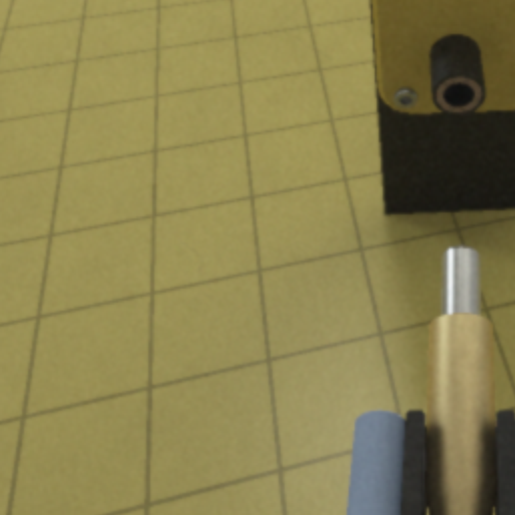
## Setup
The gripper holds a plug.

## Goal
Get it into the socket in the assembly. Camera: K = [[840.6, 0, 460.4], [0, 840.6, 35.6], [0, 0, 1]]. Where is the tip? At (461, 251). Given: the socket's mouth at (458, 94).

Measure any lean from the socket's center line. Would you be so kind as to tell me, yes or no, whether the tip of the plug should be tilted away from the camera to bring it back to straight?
Yes

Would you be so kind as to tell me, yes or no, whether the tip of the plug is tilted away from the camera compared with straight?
No

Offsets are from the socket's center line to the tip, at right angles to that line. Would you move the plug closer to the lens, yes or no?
No

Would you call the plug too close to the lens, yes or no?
Yes

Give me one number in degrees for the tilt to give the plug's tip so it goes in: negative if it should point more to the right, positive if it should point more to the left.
+4°
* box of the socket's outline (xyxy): [443, 82, 474, 107]
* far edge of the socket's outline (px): (459, 107)
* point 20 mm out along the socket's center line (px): (466, 174)
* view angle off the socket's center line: 40 deg
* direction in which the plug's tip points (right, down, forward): [0.00, -0.75, 0.66]
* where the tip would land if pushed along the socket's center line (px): (447, 87)
